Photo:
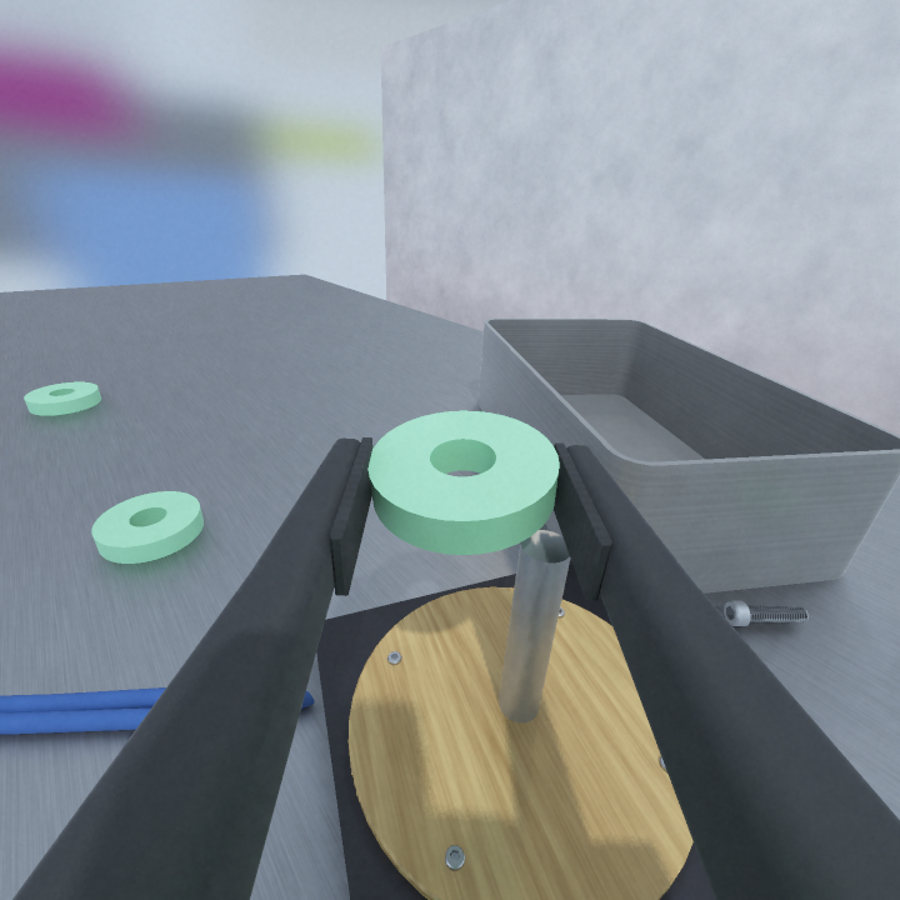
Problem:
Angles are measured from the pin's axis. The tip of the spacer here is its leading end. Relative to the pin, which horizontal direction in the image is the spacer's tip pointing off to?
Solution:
Right
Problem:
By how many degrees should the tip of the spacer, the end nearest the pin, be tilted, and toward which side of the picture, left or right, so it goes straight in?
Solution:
3° to the left
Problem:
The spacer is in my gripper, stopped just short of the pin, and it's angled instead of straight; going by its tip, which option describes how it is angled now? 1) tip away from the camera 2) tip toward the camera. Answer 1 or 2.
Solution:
1
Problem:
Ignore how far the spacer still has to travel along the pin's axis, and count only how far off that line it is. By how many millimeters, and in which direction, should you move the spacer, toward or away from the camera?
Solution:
4.6 mm toward the camera
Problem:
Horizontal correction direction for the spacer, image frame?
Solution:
right
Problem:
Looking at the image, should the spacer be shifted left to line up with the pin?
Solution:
No
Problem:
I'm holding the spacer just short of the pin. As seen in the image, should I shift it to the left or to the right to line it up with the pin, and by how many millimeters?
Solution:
To the right, 19.9 mm
